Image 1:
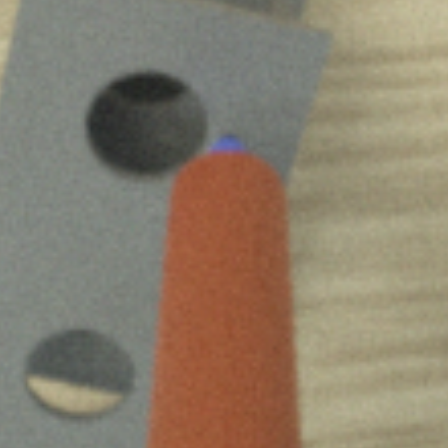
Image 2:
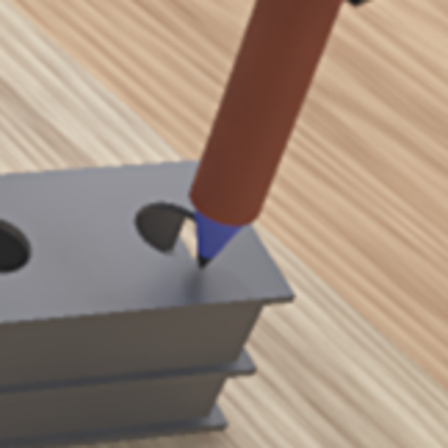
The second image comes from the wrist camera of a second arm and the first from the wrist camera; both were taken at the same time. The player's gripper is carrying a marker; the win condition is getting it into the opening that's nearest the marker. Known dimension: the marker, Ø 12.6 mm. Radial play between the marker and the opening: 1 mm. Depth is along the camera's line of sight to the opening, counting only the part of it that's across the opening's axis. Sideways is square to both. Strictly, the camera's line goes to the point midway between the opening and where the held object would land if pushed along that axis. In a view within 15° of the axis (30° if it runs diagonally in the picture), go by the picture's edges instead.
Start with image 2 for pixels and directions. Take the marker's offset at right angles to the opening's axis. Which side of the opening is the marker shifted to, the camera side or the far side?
The camera side, 6.6 mm.

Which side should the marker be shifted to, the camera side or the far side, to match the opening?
The far side, 6.6 mm.

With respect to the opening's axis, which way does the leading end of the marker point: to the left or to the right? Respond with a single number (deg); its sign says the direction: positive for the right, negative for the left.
3

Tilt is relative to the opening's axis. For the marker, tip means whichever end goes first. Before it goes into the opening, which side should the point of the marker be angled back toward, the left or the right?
It should be angled back toward the left.

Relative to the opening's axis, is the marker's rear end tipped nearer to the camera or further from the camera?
further

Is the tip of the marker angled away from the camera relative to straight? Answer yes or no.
no
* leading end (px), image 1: [228, 138]
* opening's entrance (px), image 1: [147, 128]
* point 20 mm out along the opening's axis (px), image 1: [147, 207]
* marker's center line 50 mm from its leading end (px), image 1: [225, 385]
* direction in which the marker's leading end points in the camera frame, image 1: [0.04, -0.37, 0.93]
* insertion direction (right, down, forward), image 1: [-0.02, -0.36, 0.93]
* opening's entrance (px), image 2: [172, 229]
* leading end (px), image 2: [200, 266]
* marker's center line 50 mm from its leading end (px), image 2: [280, 50]
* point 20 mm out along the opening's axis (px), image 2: [205, 153]
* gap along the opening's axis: 0.2 mm
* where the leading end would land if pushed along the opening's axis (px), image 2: [200, 267]
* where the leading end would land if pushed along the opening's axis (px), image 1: [228, 137]

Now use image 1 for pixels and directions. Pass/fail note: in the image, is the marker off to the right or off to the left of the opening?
Off to the right

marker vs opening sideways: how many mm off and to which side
9.5 mm, right

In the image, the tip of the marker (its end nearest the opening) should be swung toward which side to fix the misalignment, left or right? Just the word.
left

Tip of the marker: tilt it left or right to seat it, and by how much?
Left by 3°
